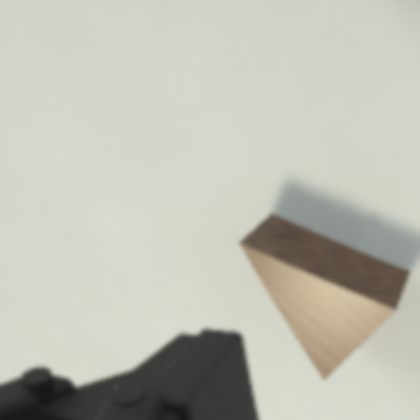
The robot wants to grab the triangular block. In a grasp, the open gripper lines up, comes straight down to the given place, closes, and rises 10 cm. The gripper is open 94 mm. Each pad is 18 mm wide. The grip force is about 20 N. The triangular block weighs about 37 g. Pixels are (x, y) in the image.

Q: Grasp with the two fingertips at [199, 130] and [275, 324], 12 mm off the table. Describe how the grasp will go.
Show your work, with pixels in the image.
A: Way in: clear.
Between the pads: nothing. They close 5 mm to the side of it.
Answer: The fingers miss it, and close on air.
